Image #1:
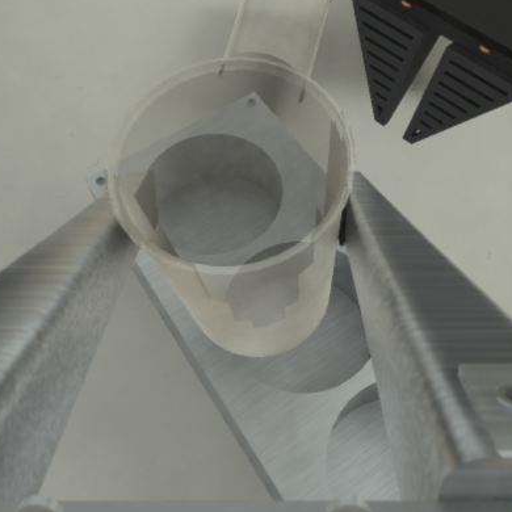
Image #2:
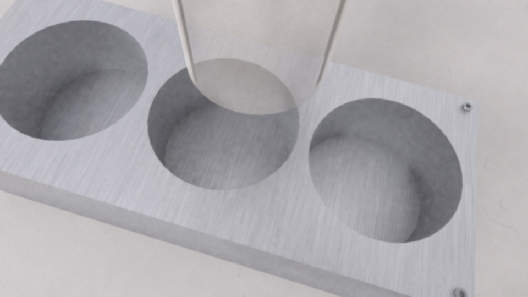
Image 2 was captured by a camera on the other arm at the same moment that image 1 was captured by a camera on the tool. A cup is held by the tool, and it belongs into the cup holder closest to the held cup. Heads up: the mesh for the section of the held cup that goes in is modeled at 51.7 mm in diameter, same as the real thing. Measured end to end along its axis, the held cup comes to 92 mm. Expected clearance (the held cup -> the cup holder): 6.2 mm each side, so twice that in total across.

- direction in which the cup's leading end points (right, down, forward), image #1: [0.05, 0.45, 0.89]
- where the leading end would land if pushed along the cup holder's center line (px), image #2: (254, 98)
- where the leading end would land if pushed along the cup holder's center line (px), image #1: (260, 312)
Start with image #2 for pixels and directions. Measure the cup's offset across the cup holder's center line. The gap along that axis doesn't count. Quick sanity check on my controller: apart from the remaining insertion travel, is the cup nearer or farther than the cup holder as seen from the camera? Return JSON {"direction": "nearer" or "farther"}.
{"direction": "farther"}
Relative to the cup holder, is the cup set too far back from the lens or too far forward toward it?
Too far back from the lens, 10.2 mm.
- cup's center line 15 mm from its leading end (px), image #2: (259, 24)
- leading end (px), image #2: (257, 57)
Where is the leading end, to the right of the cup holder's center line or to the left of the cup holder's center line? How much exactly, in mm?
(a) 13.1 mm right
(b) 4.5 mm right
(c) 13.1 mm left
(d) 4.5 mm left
a
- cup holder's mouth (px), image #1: (301, 312)
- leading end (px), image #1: (259, 285)
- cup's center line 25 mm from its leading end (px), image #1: (253, 260)
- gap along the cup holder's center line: 27.2 mm
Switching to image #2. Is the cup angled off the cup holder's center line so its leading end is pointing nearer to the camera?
yes
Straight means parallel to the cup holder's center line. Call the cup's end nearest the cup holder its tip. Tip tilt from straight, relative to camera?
5° toward the camera.
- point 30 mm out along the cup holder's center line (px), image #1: (304, 282)
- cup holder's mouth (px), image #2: (224, 118)
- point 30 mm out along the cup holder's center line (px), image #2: (221, 75)
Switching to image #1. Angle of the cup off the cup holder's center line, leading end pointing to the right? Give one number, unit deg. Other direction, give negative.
3
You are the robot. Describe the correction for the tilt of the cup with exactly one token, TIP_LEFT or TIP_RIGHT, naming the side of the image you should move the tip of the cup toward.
TIP_LEFT
